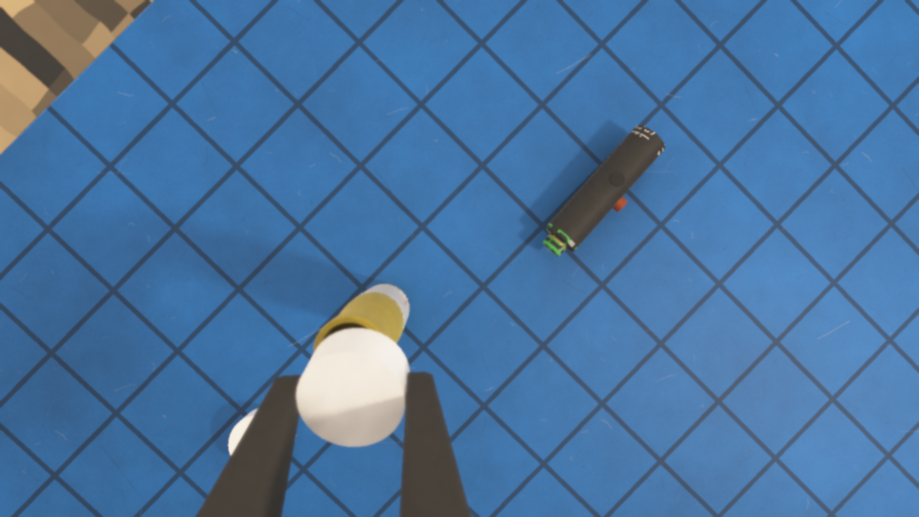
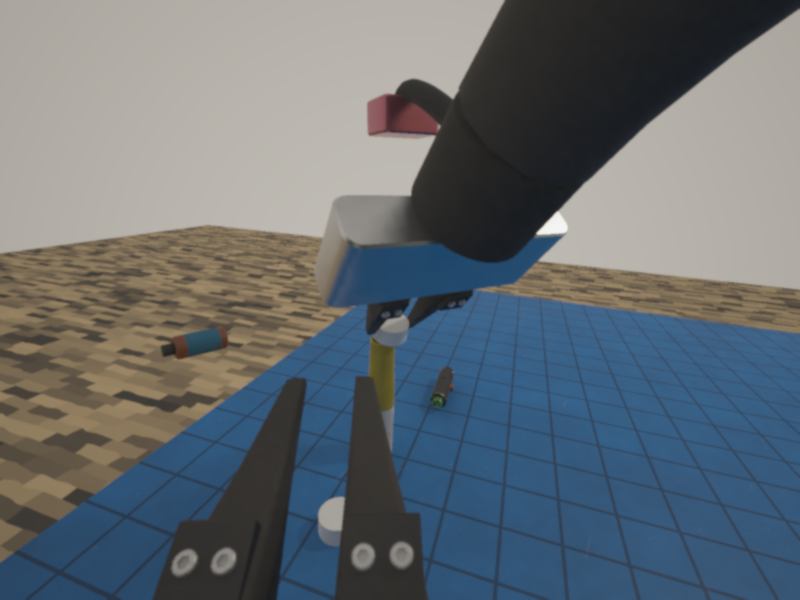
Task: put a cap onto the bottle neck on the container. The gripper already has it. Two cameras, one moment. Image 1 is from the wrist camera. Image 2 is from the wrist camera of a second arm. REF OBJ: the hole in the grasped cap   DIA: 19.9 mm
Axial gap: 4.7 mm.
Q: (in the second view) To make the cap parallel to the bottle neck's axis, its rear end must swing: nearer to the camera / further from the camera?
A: Further
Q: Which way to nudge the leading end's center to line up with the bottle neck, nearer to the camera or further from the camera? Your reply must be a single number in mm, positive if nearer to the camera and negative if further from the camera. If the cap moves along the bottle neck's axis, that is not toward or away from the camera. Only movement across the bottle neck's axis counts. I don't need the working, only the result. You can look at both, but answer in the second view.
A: -2.4
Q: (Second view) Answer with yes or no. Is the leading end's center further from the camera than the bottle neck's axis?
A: No
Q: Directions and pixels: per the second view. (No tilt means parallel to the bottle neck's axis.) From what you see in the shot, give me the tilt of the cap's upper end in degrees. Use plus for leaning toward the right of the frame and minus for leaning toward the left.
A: 5°
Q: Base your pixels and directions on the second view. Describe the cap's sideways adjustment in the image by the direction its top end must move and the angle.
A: Left, 5°
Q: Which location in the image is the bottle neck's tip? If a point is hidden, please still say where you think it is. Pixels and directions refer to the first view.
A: (349, 352)
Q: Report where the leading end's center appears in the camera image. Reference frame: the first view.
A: (360, 372)
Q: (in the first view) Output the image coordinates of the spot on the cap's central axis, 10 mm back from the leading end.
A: (352, 394)
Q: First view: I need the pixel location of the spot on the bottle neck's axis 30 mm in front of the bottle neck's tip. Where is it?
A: (326, 380)
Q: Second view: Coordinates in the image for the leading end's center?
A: (389, 335)
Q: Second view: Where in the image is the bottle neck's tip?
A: (382, 339)
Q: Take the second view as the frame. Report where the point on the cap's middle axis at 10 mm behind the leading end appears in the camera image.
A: (391, 324)
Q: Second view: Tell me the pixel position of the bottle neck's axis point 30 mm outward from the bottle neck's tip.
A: (384, 300)
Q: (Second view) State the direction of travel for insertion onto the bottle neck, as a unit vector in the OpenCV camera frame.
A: [-0.05, 0.95, 0.31]
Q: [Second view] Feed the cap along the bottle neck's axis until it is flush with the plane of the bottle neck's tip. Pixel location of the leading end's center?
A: (389, 341)
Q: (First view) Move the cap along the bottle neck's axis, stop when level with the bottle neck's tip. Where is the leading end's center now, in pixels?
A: (362, 368)
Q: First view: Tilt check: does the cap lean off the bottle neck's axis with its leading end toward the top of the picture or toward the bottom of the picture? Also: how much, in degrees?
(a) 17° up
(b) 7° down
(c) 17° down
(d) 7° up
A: a
